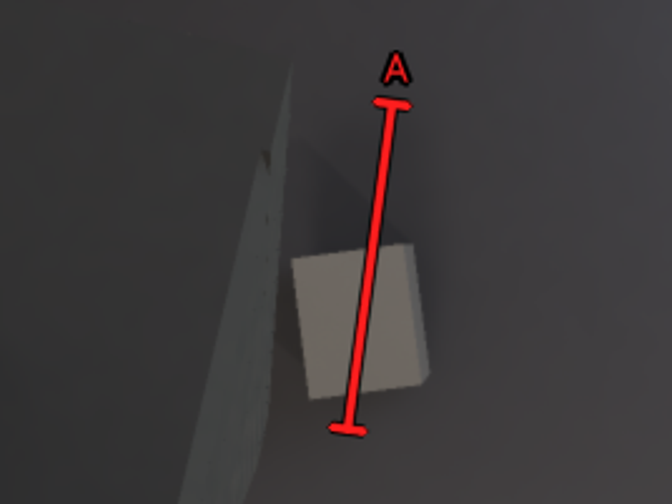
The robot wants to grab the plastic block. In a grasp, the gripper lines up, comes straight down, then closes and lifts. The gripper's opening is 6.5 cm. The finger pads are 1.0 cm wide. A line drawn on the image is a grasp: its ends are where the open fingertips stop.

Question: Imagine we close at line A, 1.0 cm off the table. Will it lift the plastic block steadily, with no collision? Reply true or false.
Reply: true
